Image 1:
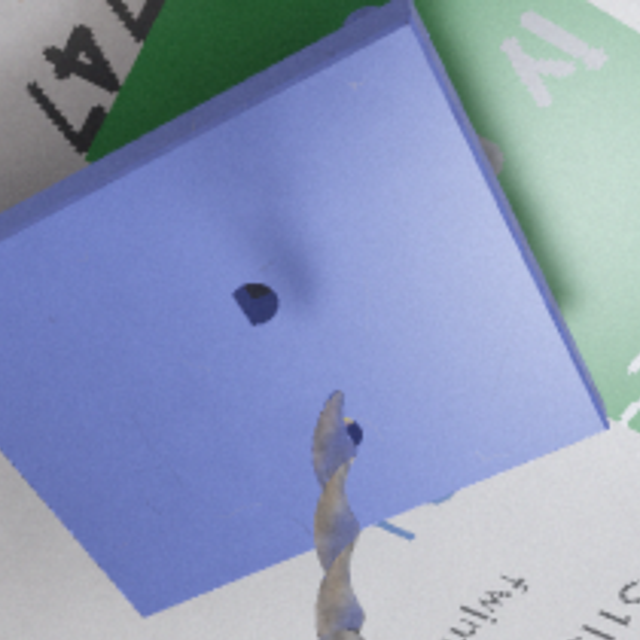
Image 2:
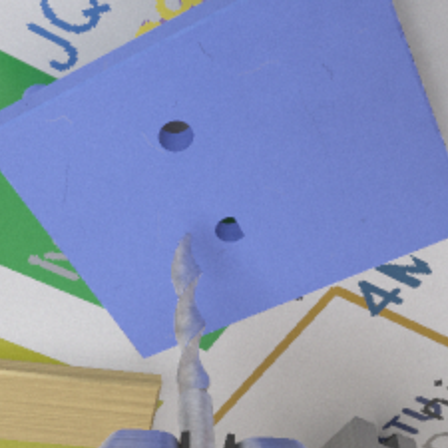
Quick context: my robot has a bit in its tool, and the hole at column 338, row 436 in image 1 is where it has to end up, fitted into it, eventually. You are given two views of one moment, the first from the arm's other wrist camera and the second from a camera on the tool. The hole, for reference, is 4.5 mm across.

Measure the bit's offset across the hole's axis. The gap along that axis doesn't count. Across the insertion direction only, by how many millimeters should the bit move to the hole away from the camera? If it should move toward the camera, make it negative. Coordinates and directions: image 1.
+10.2 mm
